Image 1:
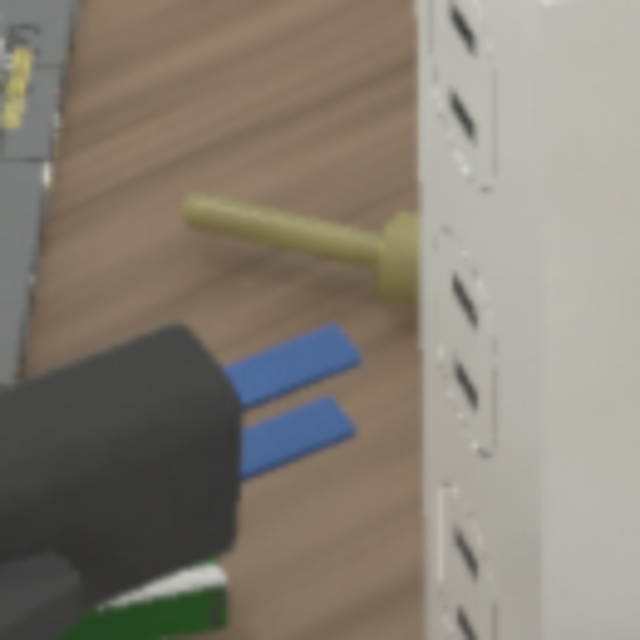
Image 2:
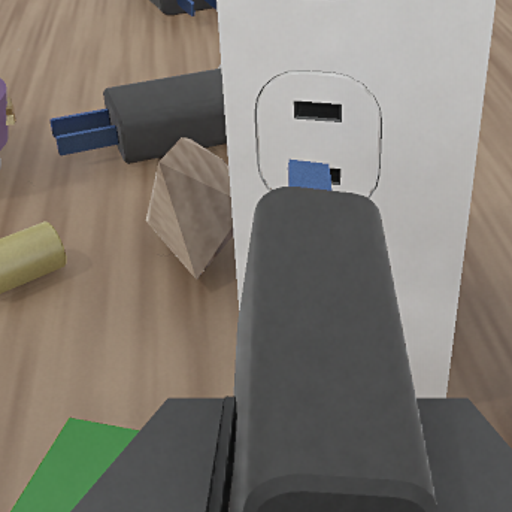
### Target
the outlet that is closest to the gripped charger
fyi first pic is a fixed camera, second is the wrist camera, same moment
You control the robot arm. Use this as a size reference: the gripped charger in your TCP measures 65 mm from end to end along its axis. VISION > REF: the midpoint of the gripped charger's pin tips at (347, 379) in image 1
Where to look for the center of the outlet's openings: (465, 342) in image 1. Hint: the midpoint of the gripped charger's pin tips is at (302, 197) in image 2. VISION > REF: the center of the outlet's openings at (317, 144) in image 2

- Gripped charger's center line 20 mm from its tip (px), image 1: (200, 438)
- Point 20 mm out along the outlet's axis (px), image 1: (305, 378)
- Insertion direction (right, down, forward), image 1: [0.91, -0.20, 0.36]
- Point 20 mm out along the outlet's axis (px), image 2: (295, 207)
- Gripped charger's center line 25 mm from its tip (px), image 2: (307, 301)
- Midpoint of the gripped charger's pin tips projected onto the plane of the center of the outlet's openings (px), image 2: (317, 152)
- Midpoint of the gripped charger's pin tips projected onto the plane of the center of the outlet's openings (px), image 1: (465, 353)

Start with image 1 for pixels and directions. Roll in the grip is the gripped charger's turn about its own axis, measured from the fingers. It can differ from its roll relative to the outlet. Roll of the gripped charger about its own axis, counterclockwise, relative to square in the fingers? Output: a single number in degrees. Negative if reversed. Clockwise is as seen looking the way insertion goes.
-9.5

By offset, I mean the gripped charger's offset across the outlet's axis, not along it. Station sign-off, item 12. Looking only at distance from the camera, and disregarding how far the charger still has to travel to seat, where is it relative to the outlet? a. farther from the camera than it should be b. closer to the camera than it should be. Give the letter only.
a

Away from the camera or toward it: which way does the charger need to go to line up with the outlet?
toward

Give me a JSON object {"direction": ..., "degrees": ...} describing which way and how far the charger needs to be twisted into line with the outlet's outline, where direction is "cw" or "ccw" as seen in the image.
{"direction": "ccw", "degrees": 9.6}

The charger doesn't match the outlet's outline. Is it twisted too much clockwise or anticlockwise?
clockwise

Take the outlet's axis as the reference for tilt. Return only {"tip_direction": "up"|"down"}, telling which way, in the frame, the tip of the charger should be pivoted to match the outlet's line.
{"tip_direction": "down"}

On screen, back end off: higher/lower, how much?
Lower, 8.6°

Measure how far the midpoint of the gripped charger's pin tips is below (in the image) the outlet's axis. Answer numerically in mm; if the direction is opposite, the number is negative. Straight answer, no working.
1.2

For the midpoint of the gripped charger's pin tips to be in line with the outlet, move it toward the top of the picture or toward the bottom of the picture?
Up

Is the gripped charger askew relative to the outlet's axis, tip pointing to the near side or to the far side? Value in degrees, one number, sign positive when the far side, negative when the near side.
9.0

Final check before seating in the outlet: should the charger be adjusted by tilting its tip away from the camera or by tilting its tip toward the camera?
It should be adjusted by tilting its tip 9.0° toward the camera.

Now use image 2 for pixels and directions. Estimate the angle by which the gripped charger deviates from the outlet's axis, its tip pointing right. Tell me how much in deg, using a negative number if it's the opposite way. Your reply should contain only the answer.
-12.1

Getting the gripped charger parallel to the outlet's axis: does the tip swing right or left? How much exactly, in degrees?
12.1° right
